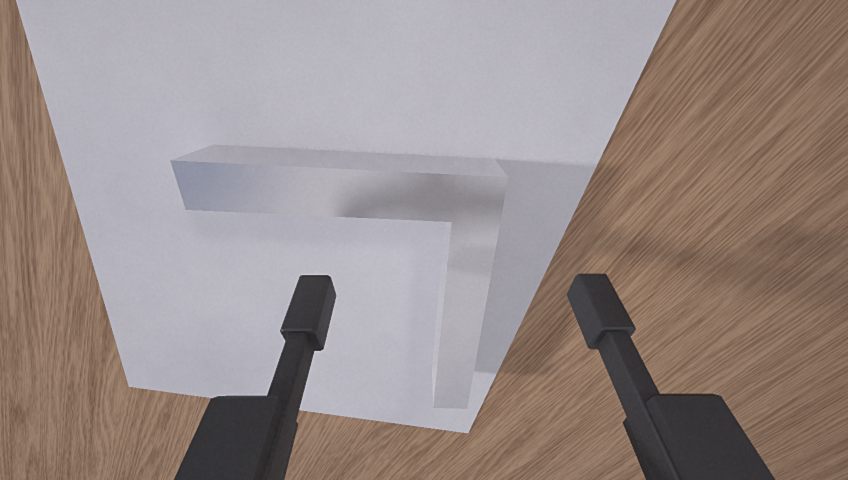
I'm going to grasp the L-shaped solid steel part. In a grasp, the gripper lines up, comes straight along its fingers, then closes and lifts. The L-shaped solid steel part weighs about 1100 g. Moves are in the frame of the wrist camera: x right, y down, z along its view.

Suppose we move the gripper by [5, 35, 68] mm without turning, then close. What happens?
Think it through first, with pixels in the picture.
Open fingertips: [375, 331] and [524, 330]
Their height above the table: 11 mm
Way in: clear.
The fingers overlap it by 19 mm from their tips.
Width at the pads: 20 mm
Once gripped, the pads press on it about 5° from head-on.
Weight: about 1100 g
Center of mass: [408, 252]
That's more twist than the pads can resist.
Answer: It swings in the fingers, since they grip too far from its center of mass.
